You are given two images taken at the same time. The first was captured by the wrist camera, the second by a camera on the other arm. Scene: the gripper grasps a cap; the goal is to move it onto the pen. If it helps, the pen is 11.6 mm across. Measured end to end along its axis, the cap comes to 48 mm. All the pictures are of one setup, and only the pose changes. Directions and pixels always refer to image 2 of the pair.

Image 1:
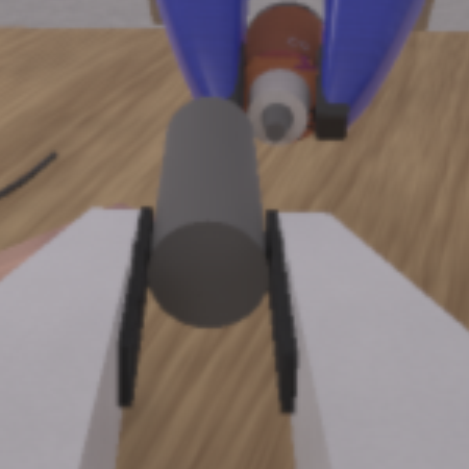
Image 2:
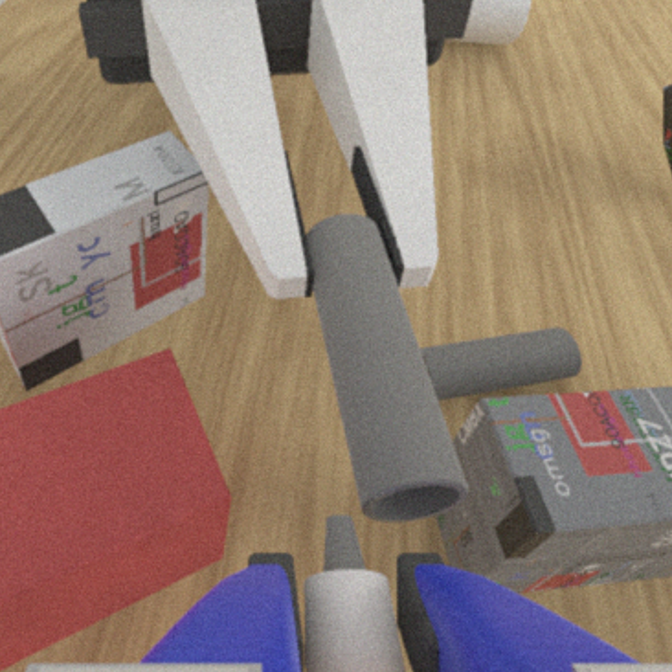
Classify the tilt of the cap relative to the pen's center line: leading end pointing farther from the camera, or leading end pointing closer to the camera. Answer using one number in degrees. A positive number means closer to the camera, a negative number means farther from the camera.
-1

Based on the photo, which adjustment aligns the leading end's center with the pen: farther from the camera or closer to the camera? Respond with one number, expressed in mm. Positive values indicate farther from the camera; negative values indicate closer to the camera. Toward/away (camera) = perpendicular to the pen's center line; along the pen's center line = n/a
-2.8
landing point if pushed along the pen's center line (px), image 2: x=418, y=521

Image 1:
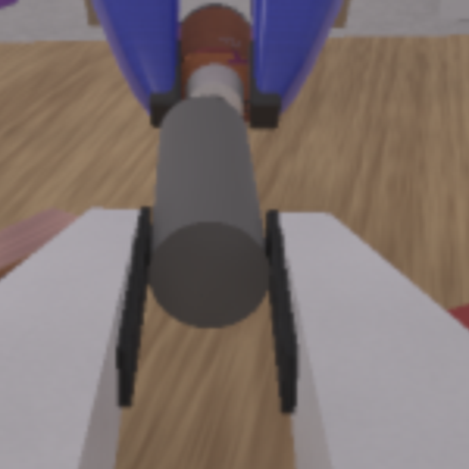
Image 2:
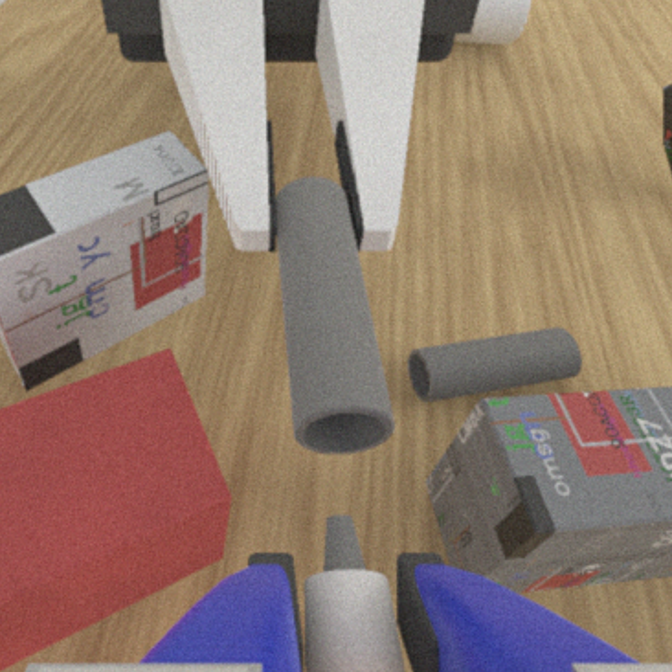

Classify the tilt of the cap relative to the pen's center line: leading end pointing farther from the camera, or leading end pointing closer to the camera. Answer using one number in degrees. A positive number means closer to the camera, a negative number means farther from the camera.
1

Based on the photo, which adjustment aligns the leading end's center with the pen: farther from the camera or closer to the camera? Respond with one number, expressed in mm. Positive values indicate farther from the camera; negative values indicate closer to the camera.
0.8
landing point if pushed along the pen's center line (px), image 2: x=354, y=516

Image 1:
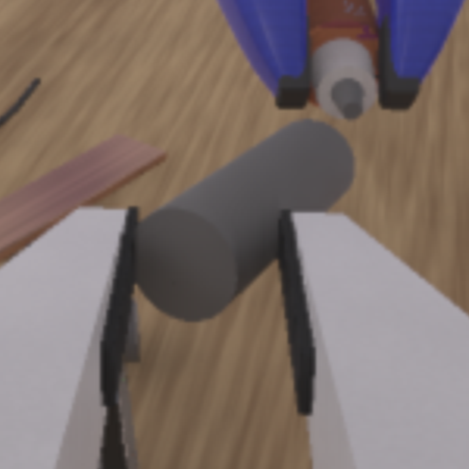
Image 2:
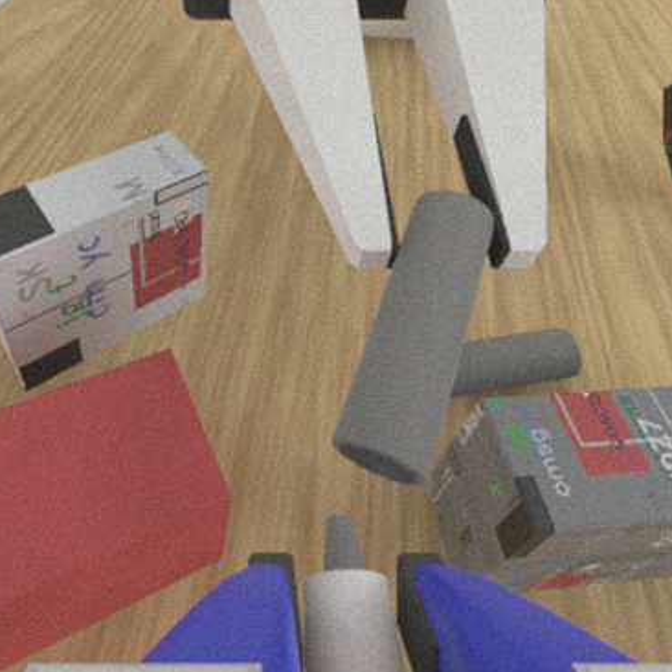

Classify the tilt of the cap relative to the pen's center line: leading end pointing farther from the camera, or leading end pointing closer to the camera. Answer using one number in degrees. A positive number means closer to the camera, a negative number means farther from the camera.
-8

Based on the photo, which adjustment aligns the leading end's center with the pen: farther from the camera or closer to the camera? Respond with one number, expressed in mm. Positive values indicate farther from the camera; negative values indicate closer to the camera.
-6.2
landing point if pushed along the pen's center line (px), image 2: x=387, y=531

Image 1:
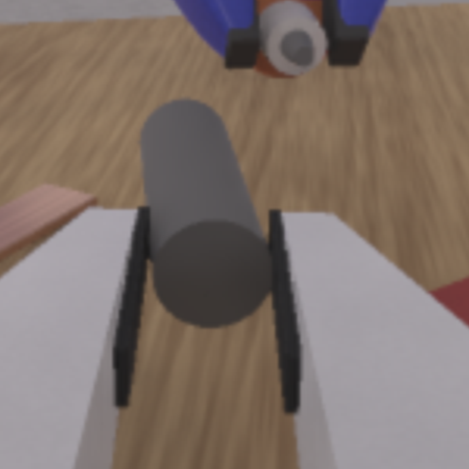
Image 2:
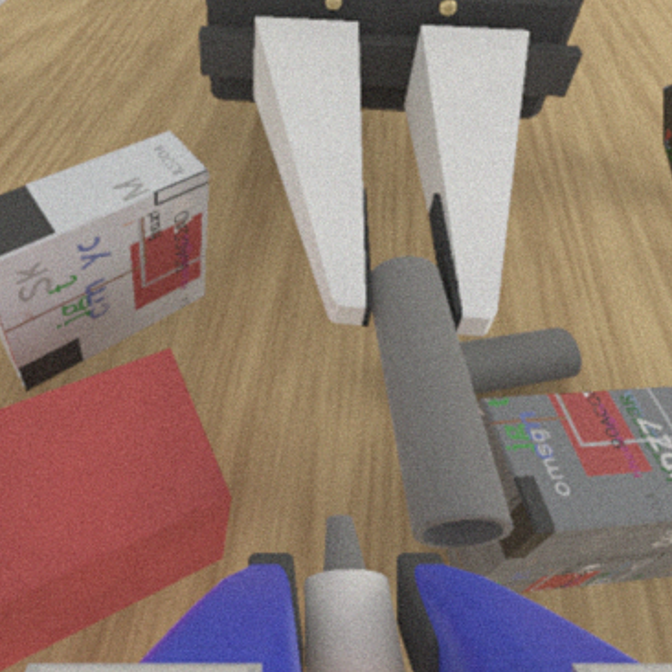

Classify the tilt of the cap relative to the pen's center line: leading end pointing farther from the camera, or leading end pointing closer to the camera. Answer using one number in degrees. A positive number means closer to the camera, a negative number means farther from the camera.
0

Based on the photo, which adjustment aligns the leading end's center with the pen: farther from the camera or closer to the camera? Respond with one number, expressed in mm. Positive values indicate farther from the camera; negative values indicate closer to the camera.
-17.9
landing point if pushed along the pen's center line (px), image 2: x=466, y=551
